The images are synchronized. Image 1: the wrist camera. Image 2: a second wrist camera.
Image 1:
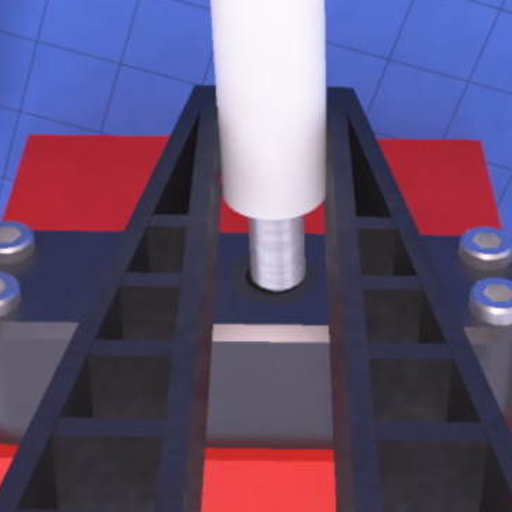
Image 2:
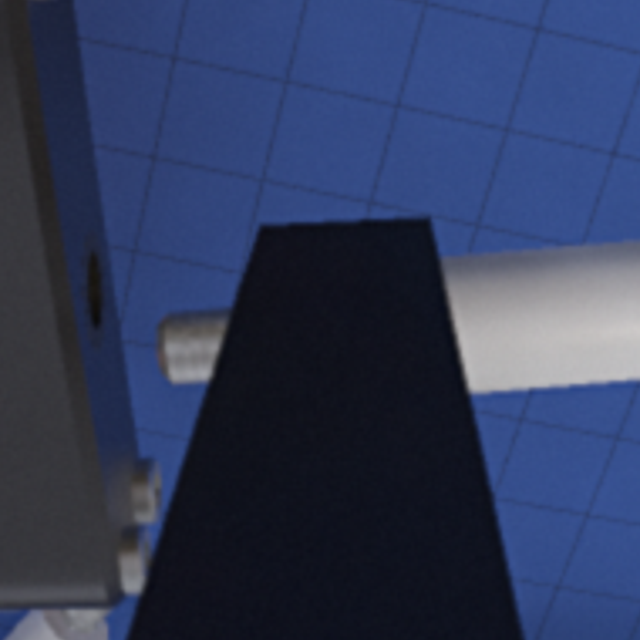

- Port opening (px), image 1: [274, 276]
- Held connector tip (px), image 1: [278, 279]
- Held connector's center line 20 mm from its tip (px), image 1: [271, 110]
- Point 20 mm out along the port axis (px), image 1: [276, 120]
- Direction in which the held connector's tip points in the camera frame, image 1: [0.03, 0.86, 0.51]
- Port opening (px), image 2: [94, 290]
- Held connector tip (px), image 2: [160, 349]
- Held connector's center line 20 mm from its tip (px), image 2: [426, 327]
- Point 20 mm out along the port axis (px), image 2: [345, 278]
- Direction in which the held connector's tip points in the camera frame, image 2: [-0.99, 0.08, 0.06]
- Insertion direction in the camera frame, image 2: [-1.00, 0.05, 0.04]
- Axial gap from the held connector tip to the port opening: 6 mm
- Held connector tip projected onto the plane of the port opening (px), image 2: [80, 352]
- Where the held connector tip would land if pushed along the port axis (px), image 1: [277, 325]
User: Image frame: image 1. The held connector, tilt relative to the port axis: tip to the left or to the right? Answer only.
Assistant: Right
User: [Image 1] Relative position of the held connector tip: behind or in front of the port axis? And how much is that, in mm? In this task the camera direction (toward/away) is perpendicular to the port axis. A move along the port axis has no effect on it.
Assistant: 8 mm in front
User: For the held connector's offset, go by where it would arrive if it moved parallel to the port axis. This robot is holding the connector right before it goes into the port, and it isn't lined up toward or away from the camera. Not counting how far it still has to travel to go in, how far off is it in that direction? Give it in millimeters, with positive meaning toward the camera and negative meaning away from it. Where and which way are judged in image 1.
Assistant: +8 mm
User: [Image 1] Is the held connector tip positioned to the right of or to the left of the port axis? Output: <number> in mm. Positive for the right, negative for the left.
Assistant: 0
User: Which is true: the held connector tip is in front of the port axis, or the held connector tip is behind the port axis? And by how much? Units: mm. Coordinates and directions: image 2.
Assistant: 7 mm in front
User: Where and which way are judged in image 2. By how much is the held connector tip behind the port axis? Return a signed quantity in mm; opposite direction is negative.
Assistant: -7
